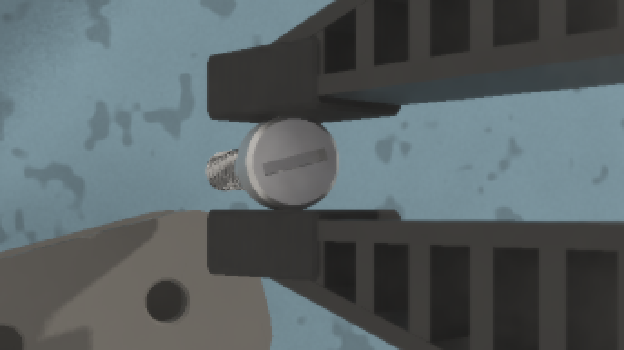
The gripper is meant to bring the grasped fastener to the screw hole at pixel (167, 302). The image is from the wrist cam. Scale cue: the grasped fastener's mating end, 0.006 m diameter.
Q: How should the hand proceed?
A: Shift the grasped fastener 6 mm left and 20 mm toward the bottom of the picture. Then guide it straight in.
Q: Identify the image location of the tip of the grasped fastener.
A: (224, 171)
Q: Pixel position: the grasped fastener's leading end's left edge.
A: (205, 171)
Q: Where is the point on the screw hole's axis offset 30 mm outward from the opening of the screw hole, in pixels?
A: (223, 325)
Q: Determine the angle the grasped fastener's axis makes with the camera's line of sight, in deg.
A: 17 deg
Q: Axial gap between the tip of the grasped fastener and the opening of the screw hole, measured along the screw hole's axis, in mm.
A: Unclear from nearly end-on: about 0 to 14 mm. A side view would help.
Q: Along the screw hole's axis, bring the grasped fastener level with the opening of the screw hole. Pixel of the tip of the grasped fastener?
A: (204, 174)
